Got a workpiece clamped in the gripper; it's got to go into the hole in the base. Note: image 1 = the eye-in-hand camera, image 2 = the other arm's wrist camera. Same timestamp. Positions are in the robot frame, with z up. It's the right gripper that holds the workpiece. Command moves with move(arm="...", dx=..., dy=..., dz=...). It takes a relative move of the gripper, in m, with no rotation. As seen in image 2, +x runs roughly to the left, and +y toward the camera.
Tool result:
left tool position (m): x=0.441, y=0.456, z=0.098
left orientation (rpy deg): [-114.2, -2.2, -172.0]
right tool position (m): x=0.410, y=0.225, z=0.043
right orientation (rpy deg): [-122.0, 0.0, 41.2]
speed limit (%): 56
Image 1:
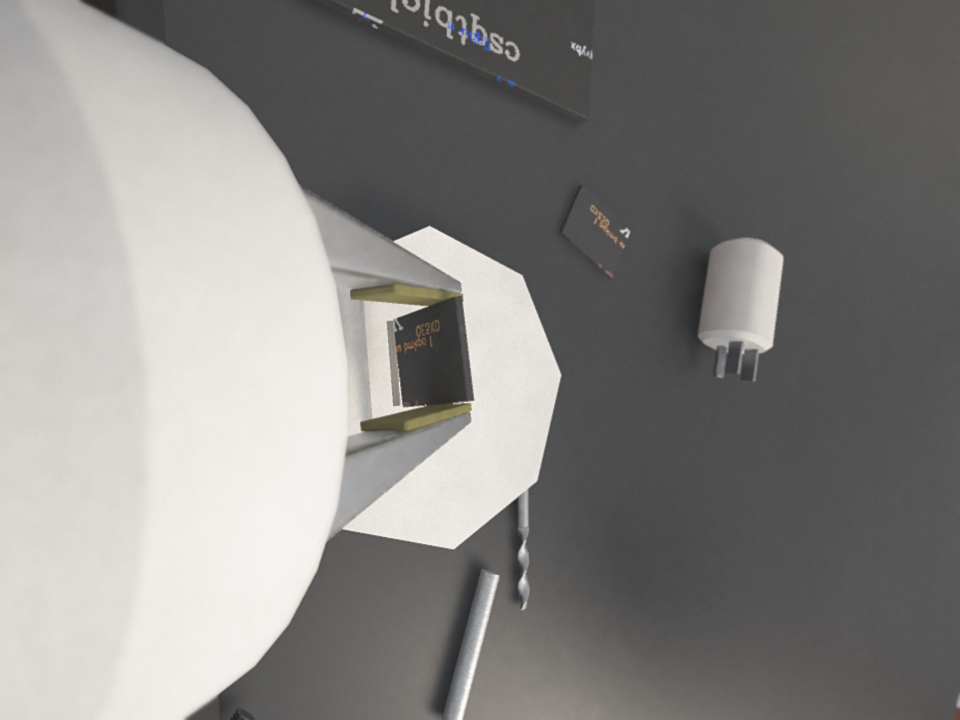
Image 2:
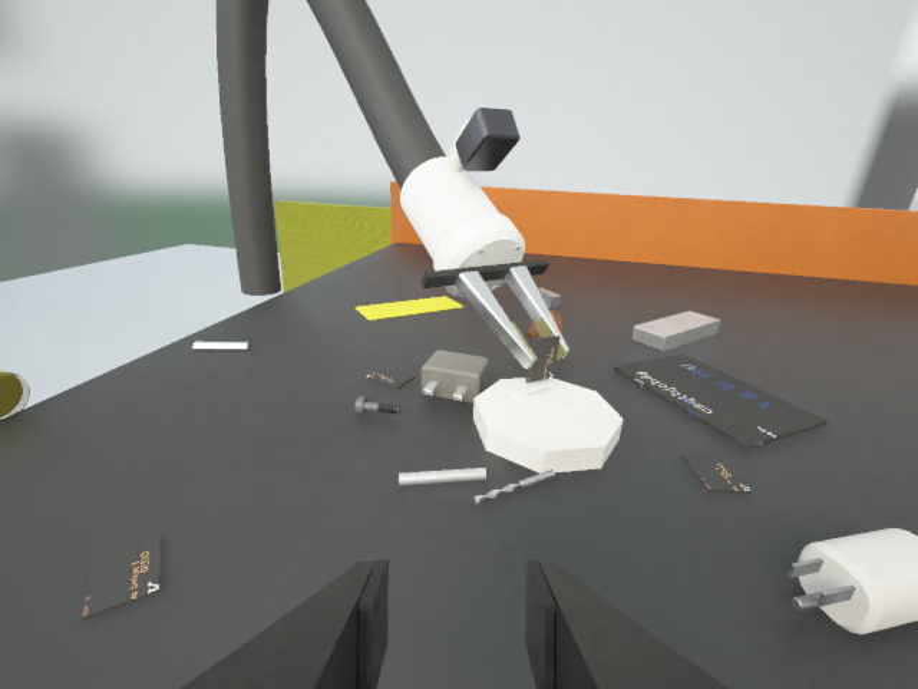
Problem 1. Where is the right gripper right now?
x=0.410, y=0.225, z=0.043
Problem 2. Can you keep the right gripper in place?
move(arm="right", dx=0.000, dy=0.000, dz=0.000)
